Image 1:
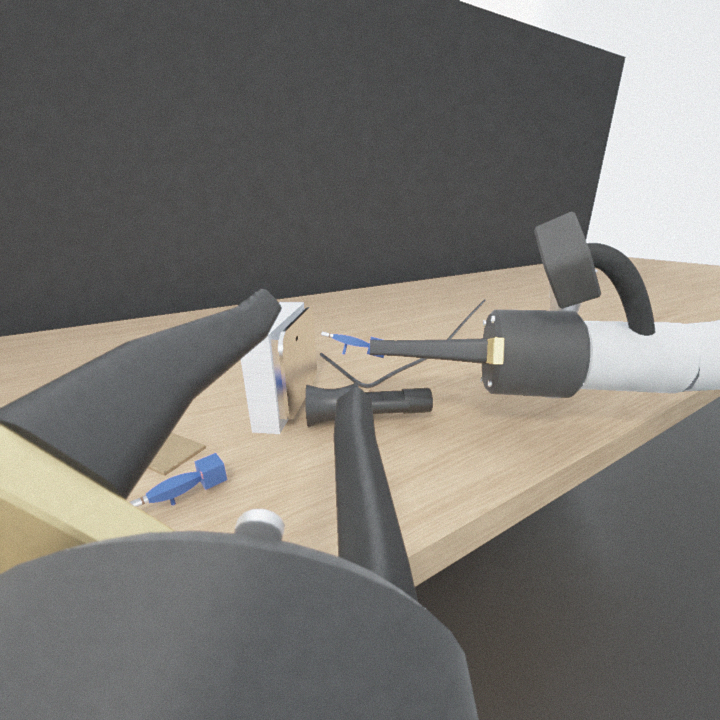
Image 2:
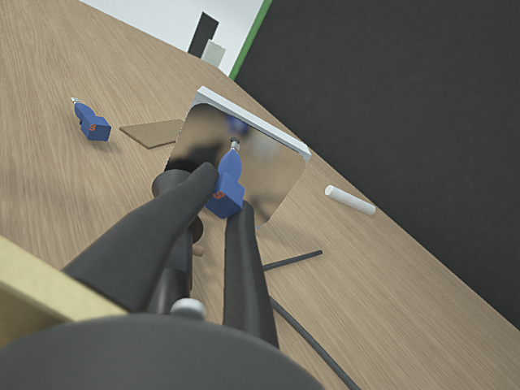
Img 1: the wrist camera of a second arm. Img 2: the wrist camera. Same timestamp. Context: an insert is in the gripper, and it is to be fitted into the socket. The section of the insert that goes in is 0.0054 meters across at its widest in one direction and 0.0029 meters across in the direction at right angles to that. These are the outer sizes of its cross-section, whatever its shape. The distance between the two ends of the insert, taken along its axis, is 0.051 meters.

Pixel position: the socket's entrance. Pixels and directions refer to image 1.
(296, 338)
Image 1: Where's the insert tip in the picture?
(322, 333)
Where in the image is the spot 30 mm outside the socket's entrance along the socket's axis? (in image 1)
(334, 339)
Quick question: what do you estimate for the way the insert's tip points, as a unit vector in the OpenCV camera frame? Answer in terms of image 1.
[-0.97, -0.25, -0.01]
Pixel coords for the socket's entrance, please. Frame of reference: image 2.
(235, 140)
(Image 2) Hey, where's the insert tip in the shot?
(235, 144)
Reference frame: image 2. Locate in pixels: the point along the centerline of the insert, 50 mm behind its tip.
(221, 204)
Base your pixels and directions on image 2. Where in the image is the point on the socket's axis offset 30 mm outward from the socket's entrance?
(232, 158)
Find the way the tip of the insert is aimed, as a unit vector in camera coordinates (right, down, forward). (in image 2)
[0.06, -0.70, 0.71]
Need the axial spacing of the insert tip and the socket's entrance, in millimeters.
20.9 mm
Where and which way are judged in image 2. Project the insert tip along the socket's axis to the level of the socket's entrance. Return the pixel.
(237, 133)
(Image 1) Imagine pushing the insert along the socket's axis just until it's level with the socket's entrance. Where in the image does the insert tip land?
(296, 332)
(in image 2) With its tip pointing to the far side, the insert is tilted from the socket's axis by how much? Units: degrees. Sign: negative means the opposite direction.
-14
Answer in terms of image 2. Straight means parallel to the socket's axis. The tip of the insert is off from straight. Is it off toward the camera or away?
toward
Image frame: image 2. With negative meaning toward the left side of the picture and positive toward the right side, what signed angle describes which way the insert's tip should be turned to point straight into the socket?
-3°
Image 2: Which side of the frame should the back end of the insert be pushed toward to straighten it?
Right
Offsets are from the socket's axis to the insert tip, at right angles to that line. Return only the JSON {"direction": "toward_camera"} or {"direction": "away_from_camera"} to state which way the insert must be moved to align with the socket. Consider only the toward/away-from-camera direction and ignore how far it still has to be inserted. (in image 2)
{"direction": "away_from_camera"}
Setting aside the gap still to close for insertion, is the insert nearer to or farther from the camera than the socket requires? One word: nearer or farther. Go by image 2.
nearer
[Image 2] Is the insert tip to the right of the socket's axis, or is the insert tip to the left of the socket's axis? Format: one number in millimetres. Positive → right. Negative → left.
0.9
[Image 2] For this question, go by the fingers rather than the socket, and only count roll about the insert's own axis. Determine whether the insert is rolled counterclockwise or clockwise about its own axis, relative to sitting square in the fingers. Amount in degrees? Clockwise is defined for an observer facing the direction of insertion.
Can't tell exactly from this view: probably between 27 degrees clockwise and 4 degrees counterclockwise. A closer look or another angle would help.
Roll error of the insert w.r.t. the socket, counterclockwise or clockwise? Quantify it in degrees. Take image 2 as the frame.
Can't tell exactly from this view: probably between 33 degrees clockwise and 1 degree clockwise. I'd look again from closer, or from another side.
